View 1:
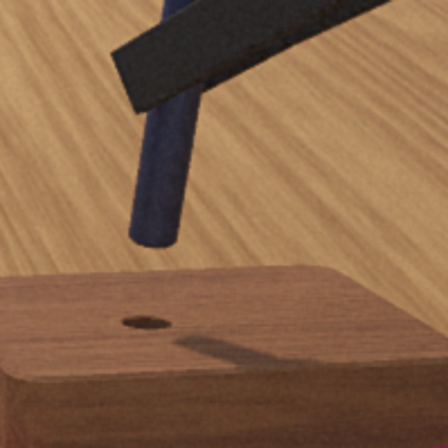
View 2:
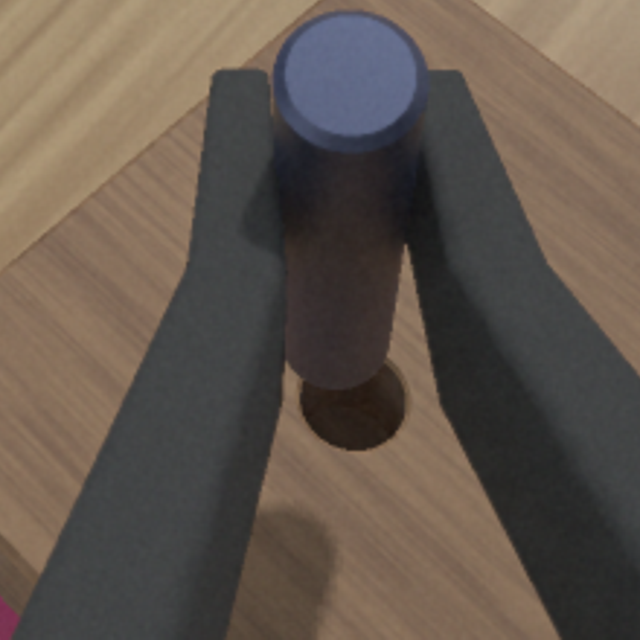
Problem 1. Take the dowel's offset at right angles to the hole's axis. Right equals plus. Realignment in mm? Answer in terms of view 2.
3 mm
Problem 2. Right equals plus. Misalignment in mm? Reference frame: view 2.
-3 mm
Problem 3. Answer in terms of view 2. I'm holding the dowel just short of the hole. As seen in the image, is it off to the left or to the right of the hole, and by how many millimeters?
To the left, 3 mm
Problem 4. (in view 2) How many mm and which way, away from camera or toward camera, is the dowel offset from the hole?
2 mm toward the camera.
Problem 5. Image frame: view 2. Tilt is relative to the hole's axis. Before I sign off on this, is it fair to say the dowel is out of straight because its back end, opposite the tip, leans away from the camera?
No
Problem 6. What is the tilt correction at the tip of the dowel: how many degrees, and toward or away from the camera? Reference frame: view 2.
9° toward the camera
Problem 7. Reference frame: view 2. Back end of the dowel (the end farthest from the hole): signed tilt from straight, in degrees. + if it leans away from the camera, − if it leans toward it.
-9°
